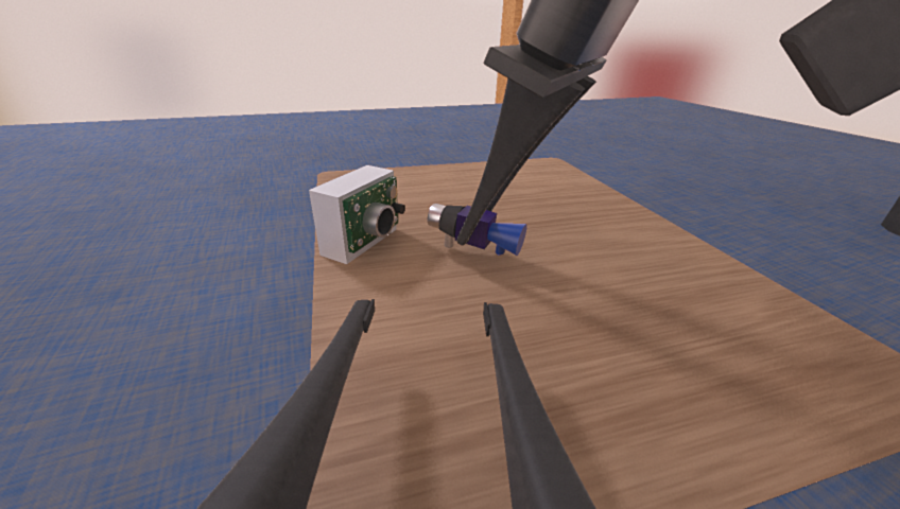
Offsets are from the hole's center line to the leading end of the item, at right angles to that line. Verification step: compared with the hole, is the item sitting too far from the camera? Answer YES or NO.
YES

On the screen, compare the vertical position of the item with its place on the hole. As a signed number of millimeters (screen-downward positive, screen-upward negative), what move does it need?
+11.5 mm

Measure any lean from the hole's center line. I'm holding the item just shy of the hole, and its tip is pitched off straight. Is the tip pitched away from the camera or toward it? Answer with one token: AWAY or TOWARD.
TOWARD

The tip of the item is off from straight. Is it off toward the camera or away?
toward

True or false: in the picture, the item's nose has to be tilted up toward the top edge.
False

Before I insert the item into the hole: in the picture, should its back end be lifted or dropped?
Lifted
